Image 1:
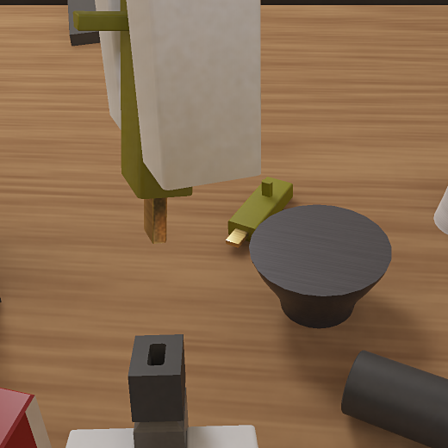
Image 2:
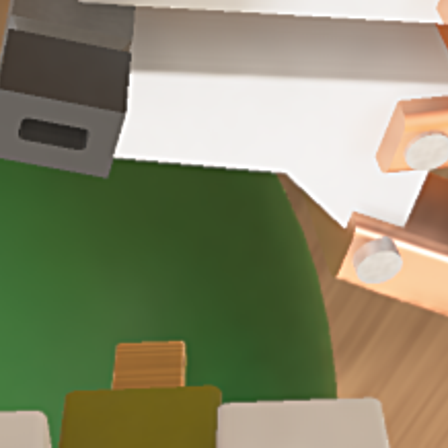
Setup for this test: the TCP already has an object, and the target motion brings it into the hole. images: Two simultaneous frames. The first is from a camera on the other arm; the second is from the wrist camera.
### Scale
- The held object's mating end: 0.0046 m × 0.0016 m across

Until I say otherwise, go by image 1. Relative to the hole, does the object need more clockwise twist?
Yes.
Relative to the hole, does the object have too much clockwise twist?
No.
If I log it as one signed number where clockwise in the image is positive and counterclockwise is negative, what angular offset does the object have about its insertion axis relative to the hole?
-18°
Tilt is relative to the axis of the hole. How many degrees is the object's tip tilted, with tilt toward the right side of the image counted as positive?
-4°
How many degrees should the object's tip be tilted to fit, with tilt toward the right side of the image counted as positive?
4°
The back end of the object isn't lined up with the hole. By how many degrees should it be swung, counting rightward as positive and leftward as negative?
-4°
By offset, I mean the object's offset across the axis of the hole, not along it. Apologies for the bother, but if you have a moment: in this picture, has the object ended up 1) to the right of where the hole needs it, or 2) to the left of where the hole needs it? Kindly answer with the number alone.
1
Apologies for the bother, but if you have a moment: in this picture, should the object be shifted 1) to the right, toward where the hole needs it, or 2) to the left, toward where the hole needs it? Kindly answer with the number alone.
2
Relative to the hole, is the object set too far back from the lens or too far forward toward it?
Too far forward toward the lens, 8.2 mm.
